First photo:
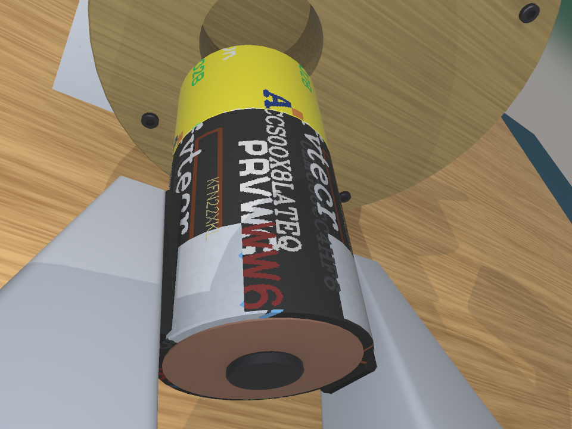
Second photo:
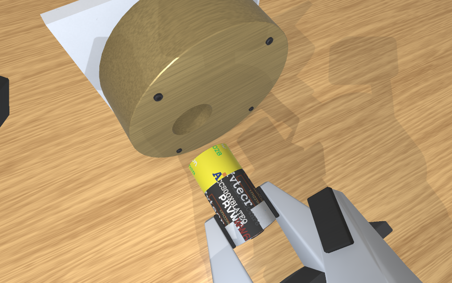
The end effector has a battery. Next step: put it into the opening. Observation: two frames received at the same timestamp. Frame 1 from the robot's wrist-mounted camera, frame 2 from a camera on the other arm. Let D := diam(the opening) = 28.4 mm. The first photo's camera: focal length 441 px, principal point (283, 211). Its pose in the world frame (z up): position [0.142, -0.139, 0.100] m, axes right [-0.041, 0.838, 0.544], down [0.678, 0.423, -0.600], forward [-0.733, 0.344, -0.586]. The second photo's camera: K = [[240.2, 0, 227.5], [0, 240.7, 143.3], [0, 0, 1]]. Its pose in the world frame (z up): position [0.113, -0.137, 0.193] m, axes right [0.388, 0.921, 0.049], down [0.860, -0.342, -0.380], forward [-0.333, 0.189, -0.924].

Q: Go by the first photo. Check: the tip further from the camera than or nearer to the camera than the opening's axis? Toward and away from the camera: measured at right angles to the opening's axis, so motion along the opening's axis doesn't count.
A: nearer
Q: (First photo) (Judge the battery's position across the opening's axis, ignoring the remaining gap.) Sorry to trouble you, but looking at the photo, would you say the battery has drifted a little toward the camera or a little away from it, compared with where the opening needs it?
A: toward
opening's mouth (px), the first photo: (262, 47)
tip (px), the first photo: (248, 107)
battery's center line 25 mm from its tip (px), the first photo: (254, 206)
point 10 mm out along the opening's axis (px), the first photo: (266, 70)
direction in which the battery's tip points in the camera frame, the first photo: [-0.09, -0.76, 0.64]
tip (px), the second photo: (207, 156)
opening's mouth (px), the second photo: (192, 120)
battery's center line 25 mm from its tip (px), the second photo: (230, 192)
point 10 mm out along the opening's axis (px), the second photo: (201, 132)
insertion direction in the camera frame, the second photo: [-0.56, -0.78, 0.29]
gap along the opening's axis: 24 mm
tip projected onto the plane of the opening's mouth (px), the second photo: (186, 125)
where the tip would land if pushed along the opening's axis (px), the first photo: (241, 44)
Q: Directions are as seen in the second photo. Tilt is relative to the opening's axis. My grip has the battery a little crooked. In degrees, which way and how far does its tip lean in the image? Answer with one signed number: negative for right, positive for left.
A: -2°
